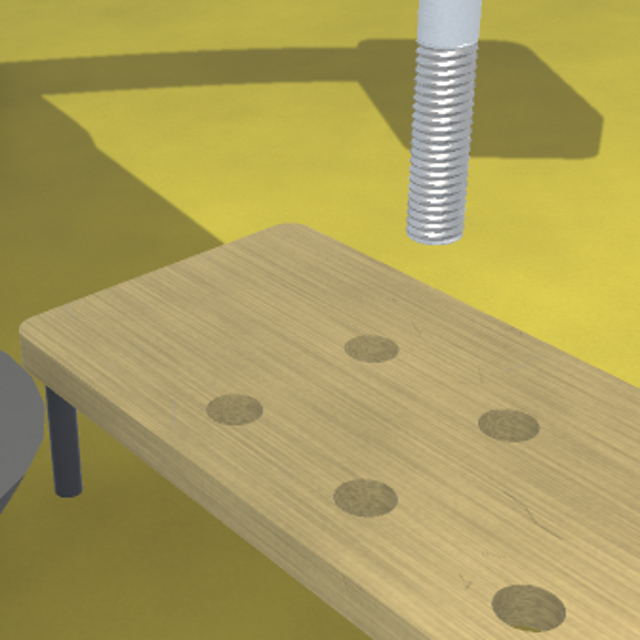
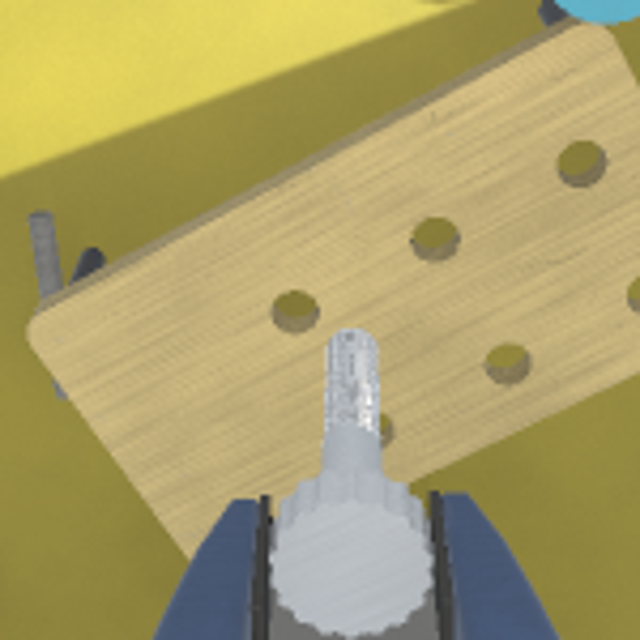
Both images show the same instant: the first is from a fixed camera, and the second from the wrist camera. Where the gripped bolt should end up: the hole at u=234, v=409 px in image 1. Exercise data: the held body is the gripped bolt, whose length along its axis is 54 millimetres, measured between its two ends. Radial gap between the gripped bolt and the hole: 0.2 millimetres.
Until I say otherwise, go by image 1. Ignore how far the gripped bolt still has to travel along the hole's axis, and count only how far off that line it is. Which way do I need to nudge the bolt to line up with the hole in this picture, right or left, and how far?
Left, 27.1 mm
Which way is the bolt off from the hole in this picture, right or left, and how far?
Right, 27.1 mm
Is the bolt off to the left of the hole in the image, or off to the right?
It's off to the right.
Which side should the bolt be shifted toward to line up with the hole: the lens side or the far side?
the lens side
